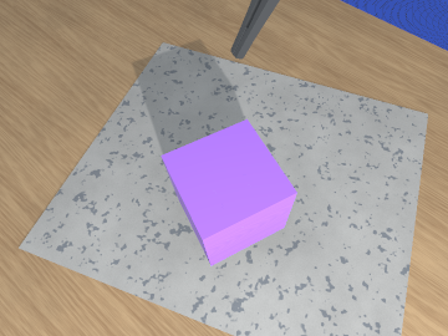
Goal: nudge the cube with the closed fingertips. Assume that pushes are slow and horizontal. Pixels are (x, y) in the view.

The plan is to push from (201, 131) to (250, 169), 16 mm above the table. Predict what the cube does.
It slides, and turns clockwise by about 20° (seen from above).
